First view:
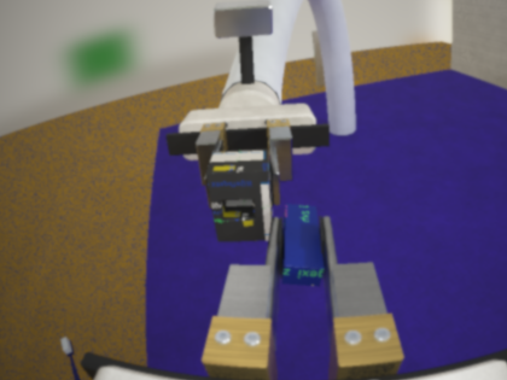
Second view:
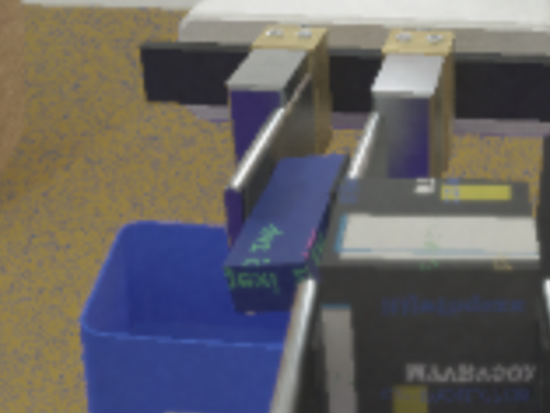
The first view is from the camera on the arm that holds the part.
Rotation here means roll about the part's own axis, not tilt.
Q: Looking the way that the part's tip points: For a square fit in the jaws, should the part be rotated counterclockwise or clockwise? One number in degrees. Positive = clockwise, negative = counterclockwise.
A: -8
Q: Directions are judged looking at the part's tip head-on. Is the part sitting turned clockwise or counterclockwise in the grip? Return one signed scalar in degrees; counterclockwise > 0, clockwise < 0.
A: 8
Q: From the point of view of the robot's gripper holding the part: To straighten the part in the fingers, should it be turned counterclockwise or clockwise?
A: counterclockwise
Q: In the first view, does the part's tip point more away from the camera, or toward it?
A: away
